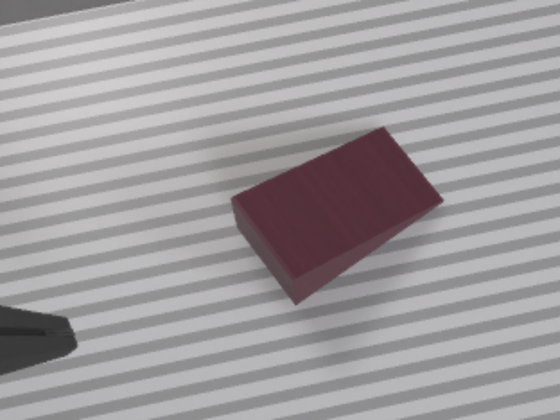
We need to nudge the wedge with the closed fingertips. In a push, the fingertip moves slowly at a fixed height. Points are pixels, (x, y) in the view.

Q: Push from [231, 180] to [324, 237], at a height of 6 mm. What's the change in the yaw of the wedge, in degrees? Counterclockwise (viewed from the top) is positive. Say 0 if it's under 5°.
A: 22
